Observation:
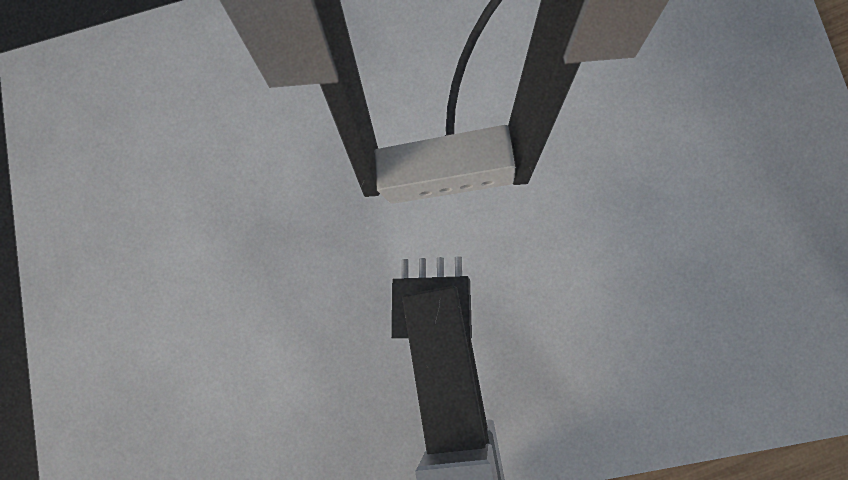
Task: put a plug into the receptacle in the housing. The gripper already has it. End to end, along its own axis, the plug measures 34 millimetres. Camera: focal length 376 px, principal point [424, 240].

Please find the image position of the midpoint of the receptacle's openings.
[456, 188]

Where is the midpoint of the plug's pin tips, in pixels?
[431, 258]

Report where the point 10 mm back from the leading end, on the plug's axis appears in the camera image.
[431, 280]

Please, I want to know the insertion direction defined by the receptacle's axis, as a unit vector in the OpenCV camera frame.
[-0.10, -0.97, 0.21]

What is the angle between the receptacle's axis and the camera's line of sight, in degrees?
71

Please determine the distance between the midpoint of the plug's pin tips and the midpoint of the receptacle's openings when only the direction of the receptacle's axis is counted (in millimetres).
21.3

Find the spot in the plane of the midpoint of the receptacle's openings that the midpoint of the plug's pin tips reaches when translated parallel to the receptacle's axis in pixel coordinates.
[426, 212]

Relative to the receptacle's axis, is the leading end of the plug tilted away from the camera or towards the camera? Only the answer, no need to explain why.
away

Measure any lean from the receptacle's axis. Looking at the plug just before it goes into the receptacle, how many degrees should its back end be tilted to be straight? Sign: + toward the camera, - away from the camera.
-3°

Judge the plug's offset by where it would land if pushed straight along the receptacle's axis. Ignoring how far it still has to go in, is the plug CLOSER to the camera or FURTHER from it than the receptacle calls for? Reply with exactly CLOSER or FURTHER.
FURTHER

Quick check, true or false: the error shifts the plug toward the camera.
False

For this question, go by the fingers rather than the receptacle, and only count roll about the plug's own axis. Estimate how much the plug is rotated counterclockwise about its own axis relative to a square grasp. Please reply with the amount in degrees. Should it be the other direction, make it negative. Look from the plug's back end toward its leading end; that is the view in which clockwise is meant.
0

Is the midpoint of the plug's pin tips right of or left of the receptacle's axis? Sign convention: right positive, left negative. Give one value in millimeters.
-13.5

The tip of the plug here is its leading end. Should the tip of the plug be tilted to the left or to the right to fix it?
The tip should be tilted to the left.

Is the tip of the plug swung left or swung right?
It's swung right.
